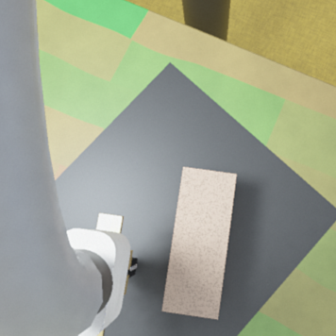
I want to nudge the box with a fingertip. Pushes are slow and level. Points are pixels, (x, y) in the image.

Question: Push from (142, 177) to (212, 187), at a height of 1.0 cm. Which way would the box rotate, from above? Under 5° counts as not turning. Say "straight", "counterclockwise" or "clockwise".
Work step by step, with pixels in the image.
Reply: In the image, it goes mostly right.
The center of mass is at (200, 240).
The push's line passes above the center of mass.
Pushing right, above the center of mass, turns it clockwise.
Answer: clockwise
